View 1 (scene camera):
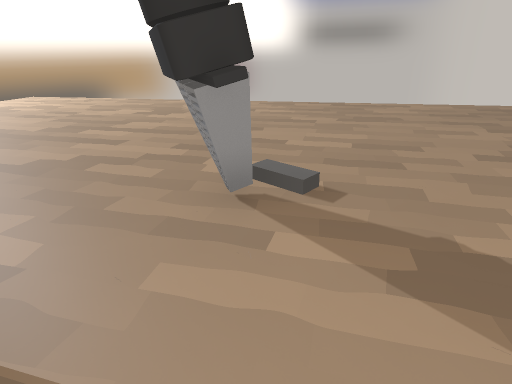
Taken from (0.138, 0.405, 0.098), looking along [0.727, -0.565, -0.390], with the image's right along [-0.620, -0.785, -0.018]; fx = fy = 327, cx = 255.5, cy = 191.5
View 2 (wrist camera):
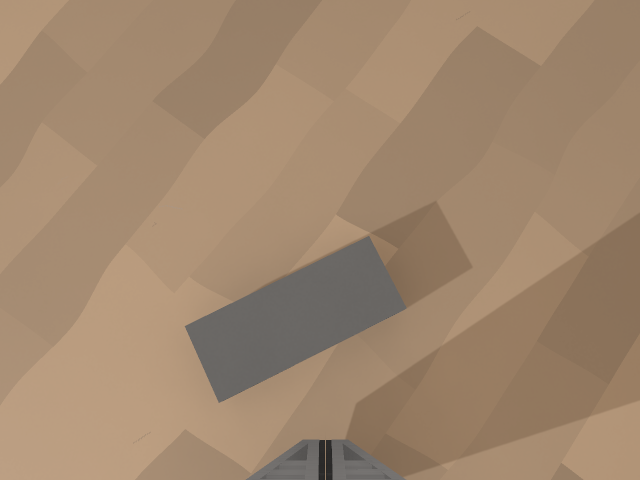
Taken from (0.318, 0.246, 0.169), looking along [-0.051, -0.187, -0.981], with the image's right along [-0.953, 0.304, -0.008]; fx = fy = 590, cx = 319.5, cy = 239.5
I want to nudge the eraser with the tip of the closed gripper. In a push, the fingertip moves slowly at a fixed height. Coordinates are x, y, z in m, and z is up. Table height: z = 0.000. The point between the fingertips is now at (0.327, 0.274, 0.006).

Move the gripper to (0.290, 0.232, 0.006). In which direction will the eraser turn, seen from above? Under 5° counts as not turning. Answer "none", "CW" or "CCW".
CCW

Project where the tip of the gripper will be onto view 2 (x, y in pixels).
(407, 278)

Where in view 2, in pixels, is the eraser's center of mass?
(296, 318)
